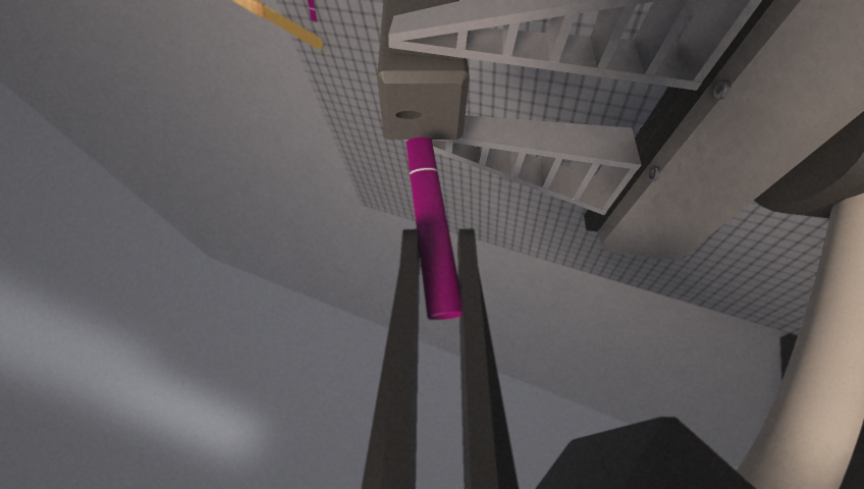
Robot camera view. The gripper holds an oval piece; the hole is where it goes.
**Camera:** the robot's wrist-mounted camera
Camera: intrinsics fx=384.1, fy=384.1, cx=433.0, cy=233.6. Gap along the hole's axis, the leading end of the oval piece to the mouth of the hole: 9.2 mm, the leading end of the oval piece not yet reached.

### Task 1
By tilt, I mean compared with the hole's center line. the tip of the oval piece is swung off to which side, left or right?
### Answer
left

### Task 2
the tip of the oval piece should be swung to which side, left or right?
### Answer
right

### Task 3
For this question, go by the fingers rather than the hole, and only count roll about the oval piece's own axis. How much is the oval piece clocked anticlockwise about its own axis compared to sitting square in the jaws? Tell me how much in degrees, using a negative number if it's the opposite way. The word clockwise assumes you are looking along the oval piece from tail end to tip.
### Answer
0.5

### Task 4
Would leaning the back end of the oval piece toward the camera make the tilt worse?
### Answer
Yes

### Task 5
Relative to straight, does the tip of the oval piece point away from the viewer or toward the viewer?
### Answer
away

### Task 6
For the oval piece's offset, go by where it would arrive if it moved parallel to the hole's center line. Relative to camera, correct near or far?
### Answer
Near

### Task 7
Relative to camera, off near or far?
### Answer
Far

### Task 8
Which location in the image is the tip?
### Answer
(418, 140)

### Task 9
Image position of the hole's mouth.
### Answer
(408, 115)

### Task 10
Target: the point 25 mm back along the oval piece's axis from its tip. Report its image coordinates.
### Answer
(428, 200)

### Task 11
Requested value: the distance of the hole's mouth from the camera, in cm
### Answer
12.4 cm

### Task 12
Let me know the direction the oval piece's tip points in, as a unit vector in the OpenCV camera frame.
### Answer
[-0.12, -0.77, 0.62]

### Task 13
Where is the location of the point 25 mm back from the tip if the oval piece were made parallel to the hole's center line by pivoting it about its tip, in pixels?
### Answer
(419, 208)

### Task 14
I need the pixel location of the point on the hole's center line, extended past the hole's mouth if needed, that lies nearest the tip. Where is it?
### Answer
(408, 136)

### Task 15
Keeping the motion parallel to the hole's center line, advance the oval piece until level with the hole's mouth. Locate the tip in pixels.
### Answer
(418, 120)
